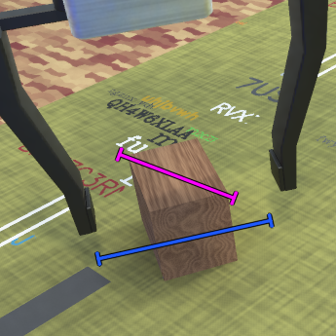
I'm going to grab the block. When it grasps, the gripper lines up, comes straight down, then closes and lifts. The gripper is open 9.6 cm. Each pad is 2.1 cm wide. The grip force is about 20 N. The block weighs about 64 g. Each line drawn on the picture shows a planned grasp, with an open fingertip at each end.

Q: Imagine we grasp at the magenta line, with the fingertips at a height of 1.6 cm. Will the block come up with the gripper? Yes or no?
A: No
